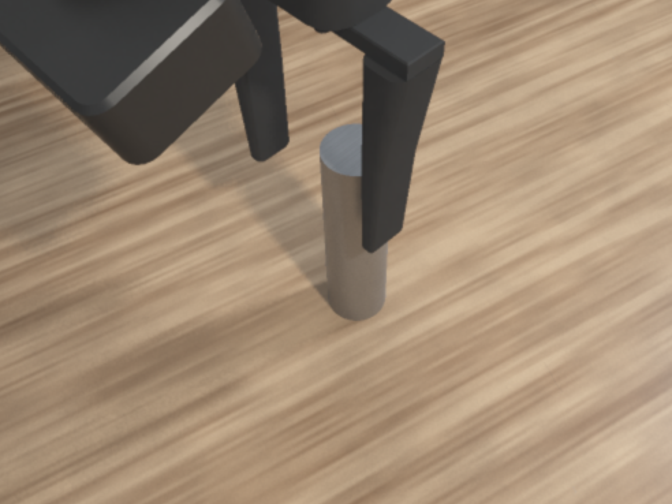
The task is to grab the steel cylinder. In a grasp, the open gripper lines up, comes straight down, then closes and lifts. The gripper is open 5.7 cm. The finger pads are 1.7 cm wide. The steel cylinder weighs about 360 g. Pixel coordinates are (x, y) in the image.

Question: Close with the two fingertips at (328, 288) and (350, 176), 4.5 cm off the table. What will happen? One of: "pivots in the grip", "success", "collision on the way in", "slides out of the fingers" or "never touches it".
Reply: success
